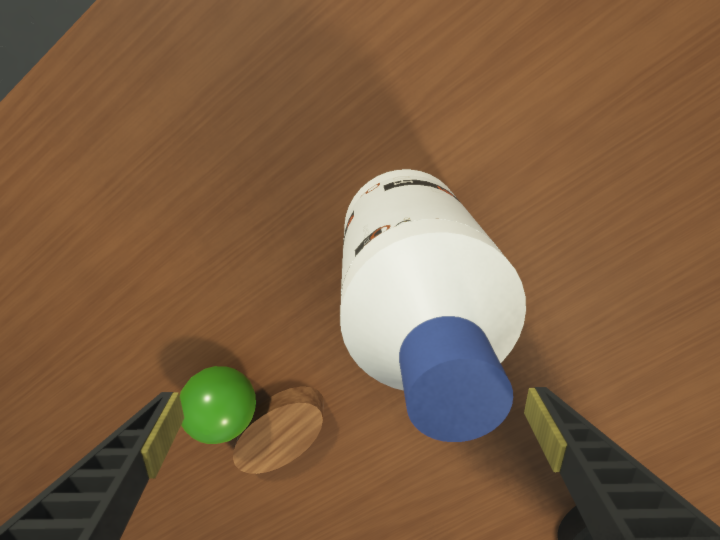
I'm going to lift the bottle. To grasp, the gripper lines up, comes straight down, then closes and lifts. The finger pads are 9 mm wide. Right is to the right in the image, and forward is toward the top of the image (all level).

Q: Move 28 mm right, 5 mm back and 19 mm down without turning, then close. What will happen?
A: It's held firmly, and lifts cleanly.

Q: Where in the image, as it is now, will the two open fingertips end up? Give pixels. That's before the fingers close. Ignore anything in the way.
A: (301, 372) and (592, 368)
